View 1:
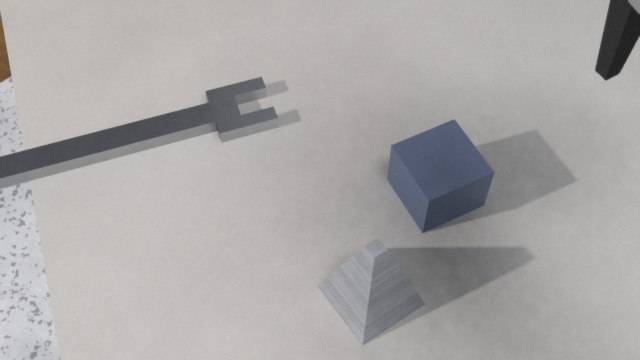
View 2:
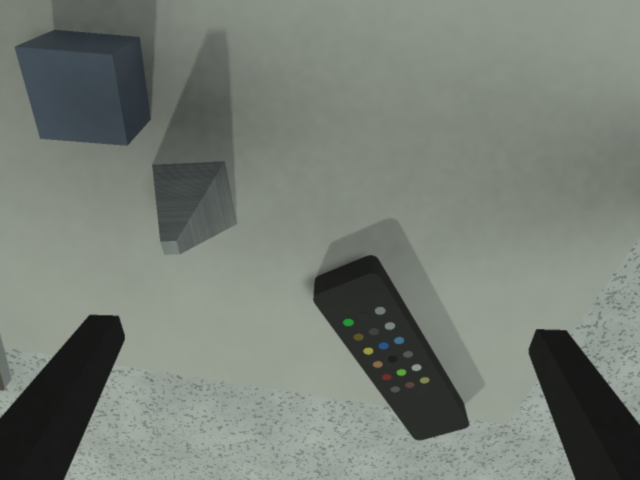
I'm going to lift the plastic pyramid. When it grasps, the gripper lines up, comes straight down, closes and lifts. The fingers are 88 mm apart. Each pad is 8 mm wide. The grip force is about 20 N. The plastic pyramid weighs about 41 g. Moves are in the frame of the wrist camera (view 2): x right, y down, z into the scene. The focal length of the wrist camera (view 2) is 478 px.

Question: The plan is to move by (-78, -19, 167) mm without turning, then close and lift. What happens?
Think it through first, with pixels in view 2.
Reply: Open fingertips: (106, 239) and (261, 243)
Their height above the table: 40 mm
Way in: clear.
The fingers overlap it by 16 mm from their tips.
Width at the pads: 18 mm
Once gripped, the pads press on it about 20° from head-on.
Weight: about 41 g
Center of mass: (189, 209), 7 mm horizontally from the middle of where it's gripped
The pads can hold that.
Answer: It's held firmly, and lifts cleanly.

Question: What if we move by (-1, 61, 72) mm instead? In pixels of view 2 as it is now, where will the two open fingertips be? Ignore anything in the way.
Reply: (201, 456) and (441, 465)
